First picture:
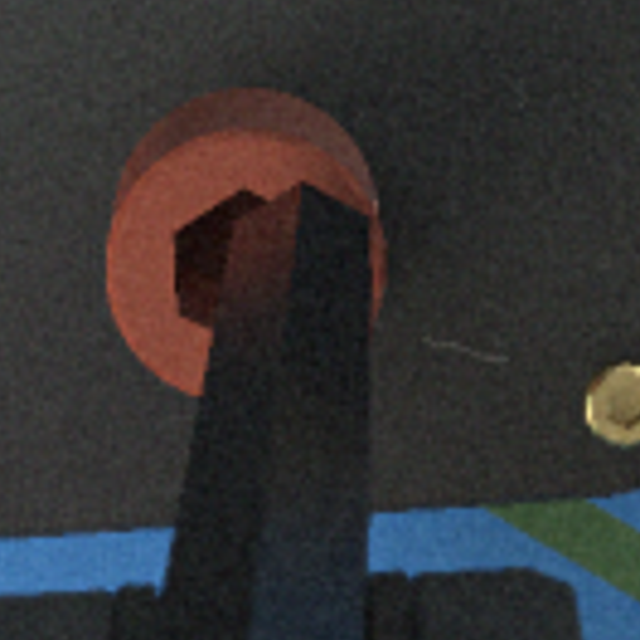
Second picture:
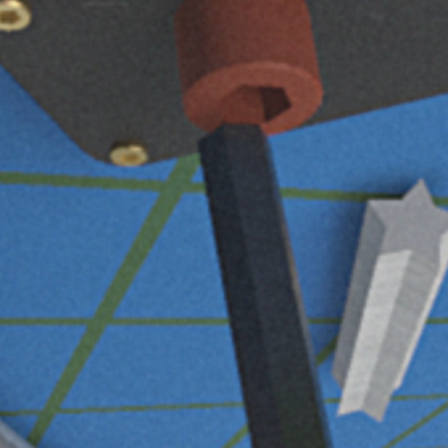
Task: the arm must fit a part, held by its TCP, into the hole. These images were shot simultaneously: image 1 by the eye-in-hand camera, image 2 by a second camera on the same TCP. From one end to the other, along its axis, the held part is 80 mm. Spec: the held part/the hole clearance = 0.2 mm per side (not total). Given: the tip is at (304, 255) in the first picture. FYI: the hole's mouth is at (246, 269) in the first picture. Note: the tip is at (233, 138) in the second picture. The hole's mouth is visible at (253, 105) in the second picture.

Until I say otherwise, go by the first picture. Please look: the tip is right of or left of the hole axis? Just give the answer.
right
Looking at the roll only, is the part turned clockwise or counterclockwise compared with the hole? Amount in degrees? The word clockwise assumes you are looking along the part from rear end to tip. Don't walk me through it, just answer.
clockwise, 1°
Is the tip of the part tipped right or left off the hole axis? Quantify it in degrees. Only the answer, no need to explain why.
right, 3°
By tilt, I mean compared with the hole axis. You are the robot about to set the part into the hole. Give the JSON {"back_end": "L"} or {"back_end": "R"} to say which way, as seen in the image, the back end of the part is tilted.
{"back_end": "L"}
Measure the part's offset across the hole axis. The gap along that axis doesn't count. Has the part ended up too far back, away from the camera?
No
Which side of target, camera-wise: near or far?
Near.
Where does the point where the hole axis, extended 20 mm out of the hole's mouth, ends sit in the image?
(248, 399)
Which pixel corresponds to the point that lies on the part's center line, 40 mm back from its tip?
(272, 572)
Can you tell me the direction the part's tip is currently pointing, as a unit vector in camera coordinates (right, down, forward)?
[-0.05, -0.10, 0.99]
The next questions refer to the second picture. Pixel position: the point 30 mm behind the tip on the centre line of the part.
(289, 430)
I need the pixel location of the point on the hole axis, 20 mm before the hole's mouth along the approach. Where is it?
(281, 293)
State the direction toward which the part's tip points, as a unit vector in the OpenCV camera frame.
[-0.23, -0.89, 0.39]
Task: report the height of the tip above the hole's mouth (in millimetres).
2.4 mm
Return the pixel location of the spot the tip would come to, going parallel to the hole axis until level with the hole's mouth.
(230, 117)
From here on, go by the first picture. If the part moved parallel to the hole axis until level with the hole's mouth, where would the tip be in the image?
(303, 242)
